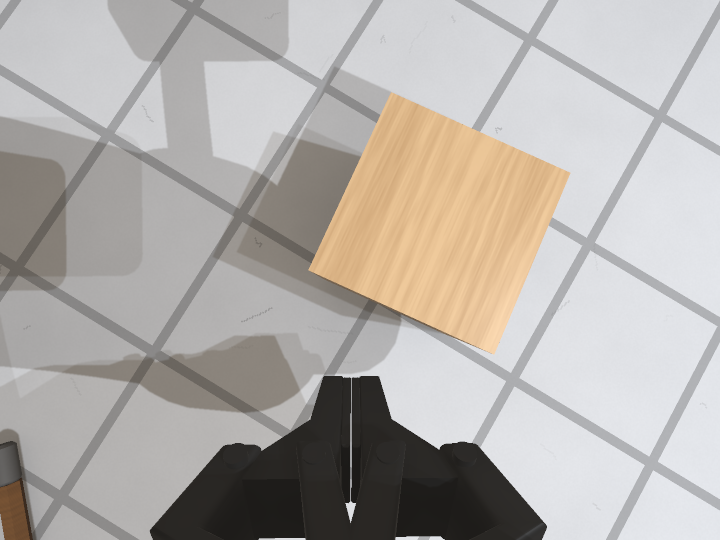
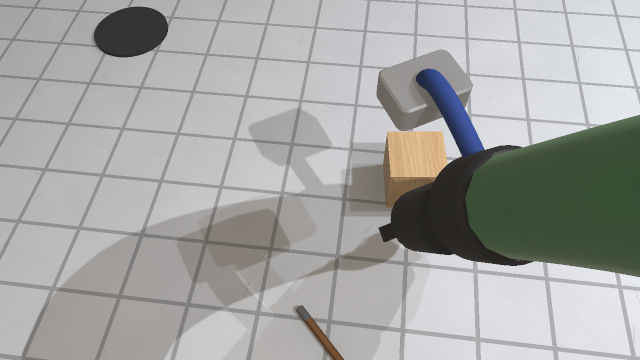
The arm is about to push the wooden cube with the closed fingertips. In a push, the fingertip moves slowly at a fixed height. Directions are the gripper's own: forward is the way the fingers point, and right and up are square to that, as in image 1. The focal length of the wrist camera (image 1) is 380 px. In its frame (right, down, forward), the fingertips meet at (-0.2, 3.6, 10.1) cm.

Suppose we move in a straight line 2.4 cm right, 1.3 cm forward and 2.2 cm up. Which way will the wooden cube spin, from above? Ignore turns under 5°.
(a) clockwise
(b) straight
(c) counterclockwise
c
